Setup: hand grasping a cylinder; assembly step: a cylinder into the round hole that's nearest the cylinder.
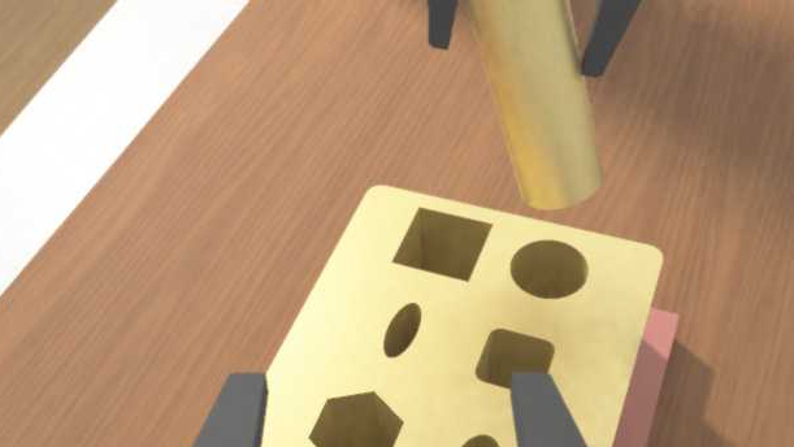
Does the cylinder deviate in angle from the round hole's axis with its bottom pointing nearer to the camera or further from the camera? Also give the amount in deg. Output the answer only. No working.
8° nearer
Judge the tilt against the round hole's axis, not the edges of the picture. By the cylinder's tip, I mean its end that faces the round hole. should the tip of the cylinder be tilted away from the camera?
yes
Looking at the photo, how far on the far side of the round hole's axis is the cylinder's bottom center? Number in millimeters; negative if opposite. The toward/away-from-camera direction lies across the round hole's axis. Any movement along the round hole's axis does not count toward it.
4.0
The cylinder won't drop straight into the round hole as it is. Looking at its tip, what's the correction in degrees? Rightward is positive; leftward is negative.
-18°
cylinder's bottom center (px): x=561, y=183
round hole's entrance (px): x=549, y=268
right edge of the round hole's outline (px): x=588, y=273
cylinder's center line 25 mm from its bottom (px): x=543, y=108
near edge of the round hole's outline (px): x=544, y=298
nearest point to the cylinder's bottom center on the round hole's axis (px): x=559, y=193
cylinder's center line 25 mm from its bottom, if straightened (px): x=571, y=113
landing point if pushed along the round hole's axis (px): x=550, y=259
